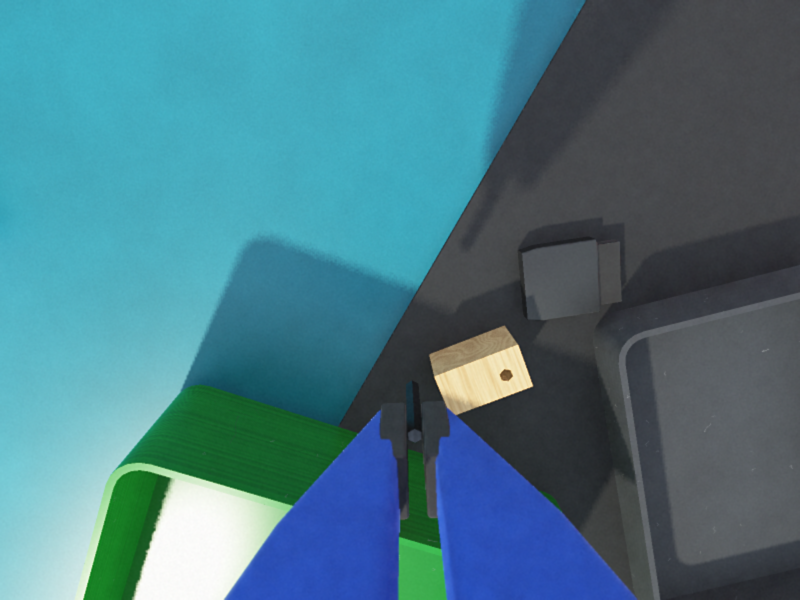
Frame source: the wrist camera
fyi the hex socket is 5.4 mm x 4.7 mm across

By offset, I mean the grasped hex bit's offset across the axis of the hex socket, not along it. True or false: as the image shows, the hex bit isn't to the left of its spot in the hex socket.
False

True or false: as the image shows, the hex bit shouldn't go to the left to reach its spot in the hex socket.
True

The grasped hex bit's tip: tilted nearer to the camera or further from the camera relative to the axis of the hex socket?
further

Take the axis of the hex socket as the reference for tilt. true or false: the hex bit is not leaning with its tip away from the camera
false

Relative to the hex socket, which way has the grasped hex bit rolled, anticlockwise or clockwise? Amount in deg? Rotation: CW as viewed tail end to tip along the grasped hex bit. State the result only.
clockwise, 19°

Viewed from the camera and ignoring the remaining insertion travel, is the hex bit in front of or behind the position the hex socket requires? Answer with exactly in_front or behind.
in_front

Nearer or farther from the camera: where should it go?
farther

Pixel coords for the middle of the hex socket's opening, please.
[506, 375]

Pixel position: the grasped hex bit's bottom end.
[412, 386]

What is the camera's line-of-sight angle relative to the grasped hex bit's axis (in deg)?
24°

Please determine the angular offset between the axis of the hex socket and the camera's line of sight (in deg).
27°

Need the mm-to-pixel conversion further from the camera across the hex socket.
2.4

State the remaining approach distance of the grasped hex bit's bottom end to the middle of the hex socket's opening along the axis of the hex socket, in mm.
17 mm

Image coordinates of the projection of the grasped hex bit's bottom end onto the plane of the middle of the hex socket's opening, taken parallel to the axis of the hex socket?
[409, 366]

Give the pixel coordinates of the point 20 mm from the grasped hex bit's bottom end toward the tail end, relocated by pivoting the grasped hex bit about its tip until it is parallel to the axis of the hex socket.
[416, 415]
